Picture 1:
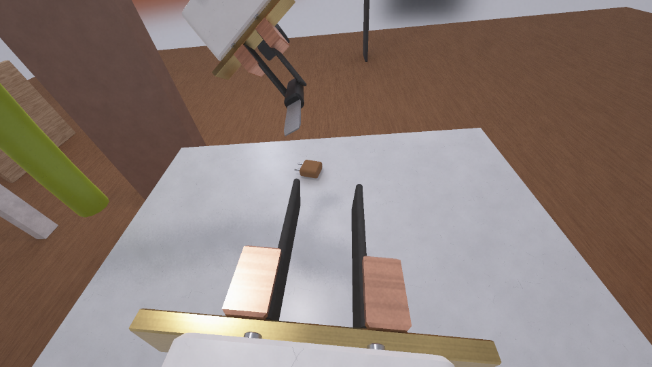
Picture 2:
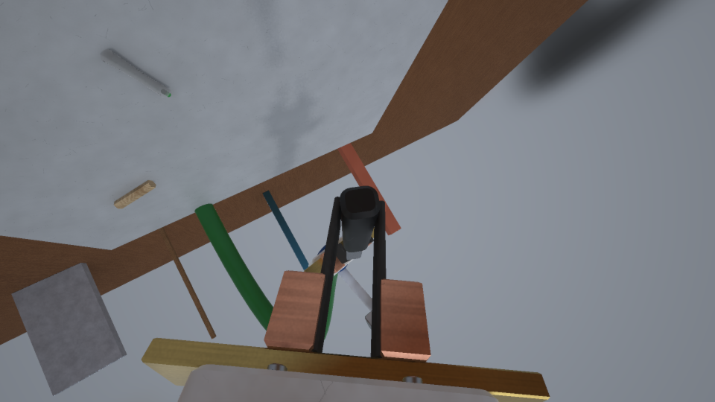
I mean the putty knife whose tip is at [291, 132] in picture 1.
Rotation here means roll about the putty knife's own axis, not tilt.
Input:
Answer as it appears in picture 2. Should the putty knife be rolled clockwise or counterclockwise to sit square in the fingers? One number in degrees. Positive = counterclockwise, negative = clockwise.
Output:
-14
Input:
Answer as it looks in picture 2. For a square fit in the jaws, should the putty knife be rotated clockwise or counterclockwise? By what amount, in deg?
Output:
14 deg clockwise
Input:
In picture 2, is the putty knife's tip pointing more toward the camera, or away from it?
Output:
away
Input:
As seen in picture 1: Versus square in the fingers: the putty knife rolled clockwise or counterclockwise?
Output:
clockwise
